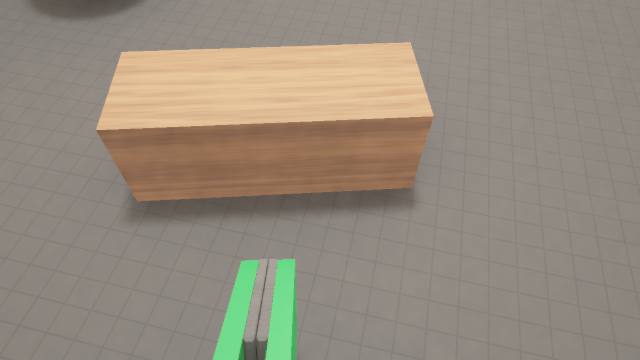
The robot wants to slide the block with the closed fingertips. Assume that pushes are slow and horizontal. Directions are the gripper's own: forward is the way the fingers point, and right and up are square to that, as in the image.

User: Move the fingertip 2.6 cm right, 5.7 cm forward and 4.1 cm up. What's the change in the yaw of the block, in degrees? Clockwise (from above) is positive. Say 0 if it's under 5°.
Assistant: -22

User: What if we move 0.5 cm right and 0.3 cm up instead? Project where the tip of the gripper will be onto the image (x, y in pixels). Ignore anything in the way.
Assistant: (289, 281)

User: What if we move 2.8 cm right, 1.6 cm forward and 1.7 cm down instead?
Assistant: (370, 307)
